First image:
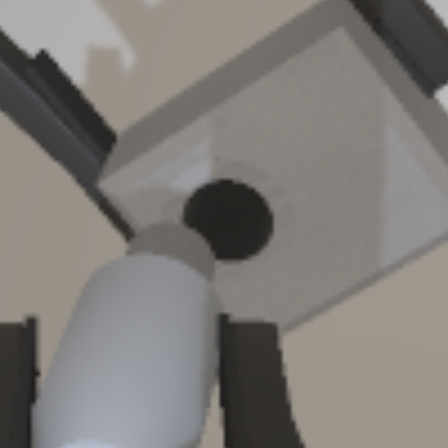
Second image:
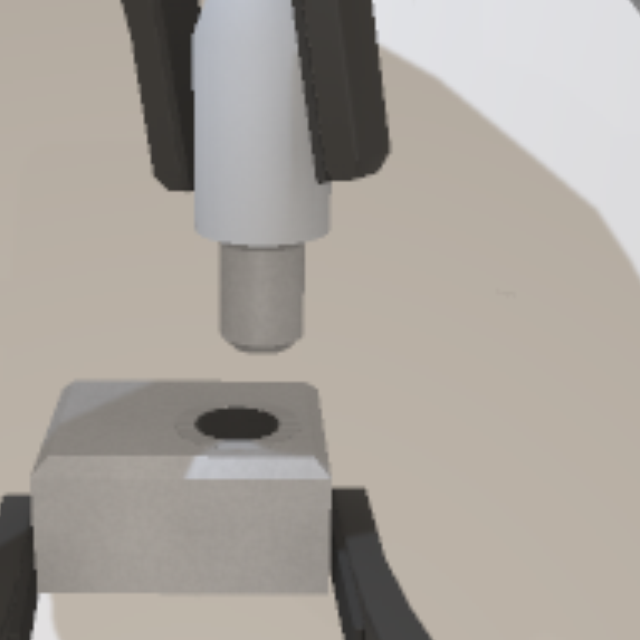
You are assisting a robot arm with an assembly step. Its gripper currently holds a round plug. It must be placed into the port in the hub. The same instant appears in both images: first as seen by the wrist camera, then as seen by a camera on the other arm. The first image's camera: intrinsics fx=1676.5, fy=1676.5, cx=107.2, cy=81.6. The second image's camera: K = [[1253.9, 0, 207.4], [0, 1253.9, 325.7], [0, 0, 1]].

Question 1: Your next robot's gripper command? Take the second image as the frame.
Move the round plug 2.9 mm left and 3.8 mm away from the camera. Then guide it straight in.
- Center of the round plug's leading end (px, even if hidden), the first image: [172, 256]
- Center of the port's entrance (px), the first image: [227, 221]
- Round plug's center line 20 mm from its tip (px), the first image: [140, 352]
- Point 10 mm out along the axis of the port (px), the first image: [216, 262]
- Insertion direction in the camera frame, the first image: [0.19, -0.37, 0.91]
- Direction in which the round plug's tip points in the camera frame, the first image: [0.19, -0.37, 0.91]
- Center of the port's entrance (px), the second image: [237, 423]
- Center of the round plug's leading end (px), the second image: [261, 344]
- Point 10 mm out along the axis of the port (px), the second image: [237, 347]
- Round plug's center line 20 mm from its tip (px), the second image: [262, 176]
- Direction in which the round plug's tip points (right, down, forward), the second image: [0.01, 0.95, 0.32]
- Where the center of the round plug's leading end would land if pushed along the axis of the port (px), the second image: [260, 436]
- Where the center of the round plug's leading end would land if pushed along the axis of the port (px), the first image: [188, 208]
